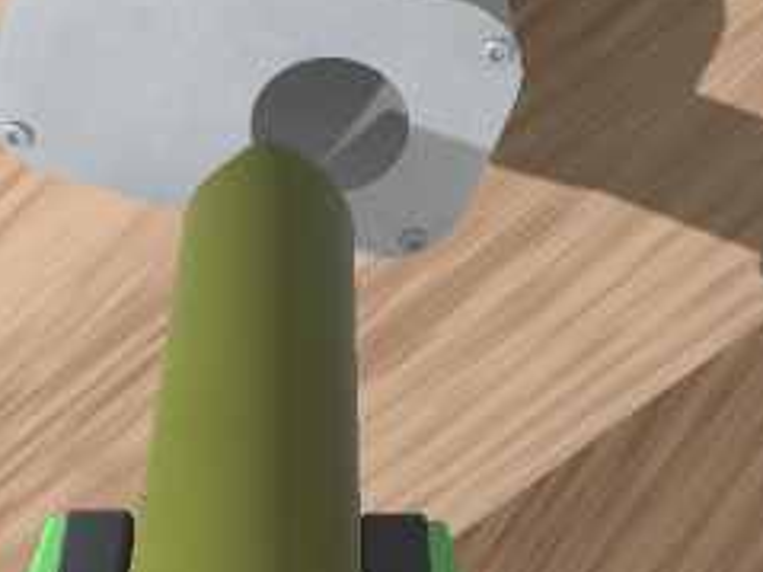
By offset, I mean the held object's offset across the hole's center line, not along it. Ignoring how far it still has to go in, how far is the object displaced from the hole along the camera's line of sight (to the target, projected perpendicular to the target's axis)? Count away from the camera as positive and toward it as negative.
+3 mm
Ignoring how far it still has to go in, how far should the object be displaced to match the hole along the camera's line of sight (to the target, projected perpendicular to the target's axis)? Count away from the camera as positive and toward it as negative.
-3 mm
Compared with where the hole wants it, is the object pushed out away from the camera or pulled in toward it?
Pushed out
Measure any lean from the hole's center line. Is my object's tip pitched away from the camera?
Yes.
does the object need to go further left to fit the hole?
no
